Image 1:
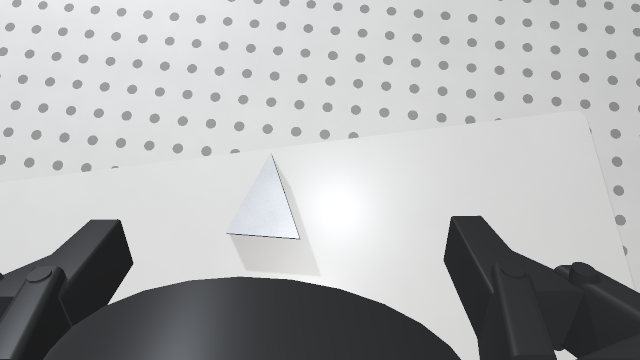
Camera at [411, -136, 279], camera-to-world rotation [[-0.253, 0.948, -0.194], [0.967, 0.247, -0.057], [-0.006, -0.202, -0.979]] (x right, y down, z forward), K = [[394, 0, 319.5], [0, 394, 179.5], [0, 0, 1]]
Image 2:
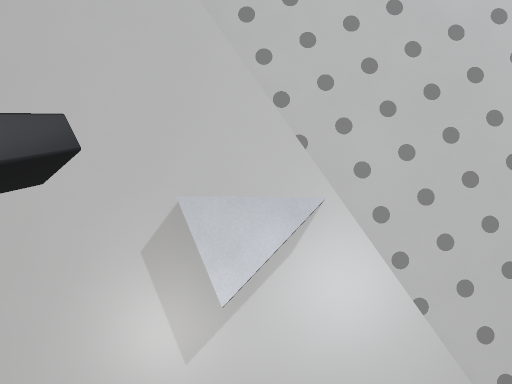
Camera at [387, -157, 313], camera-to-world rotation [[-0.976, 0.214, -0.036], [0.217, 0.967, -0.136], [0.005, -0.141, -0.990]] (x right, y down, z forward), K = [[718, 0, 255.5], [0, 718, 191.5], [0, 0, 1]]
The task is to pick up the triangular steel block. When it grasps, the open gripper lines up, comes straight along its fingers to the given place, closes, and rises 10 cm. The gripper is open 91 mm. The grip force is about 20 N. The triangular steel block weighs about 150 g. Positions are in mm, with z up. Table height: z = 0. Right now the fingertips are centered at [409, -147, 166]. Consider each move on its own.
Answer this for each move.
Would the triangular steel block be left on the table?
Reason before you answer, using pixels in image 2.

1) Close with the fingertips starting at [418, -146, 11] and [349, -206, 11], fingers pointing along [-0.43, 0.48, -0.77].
Open fingertips: [186, 336] and [314, 161]
Their height above the table: 11 mm
Way in: clear.
The fingers overlap it by 9 mm from their tips.
They meet a corner or a slope.
That's too steep for friction to hold.
Answer: Yes

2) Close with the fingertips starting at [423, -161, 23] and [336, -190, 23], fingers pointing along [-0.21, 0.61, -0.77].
Open fingertips: [164, 303] and [357, 186]
Their height above the table: 23 mm
Way in: clear.
Between the pads: nothing. They close 6 mm short of it.
Answer: Yes
